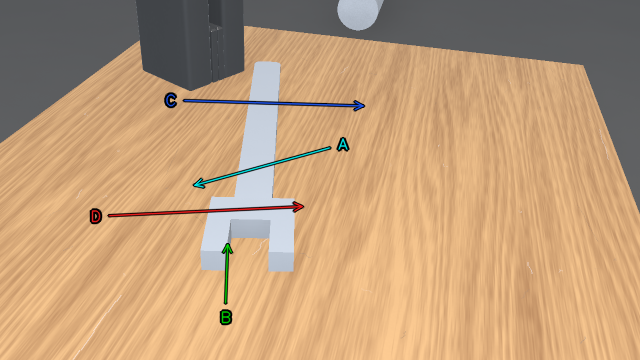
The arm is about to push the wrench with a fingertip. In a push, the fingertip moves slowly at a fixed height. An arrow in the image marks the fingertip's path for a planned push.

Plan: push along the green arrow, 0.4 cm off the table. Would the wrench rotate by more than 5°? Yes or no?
No
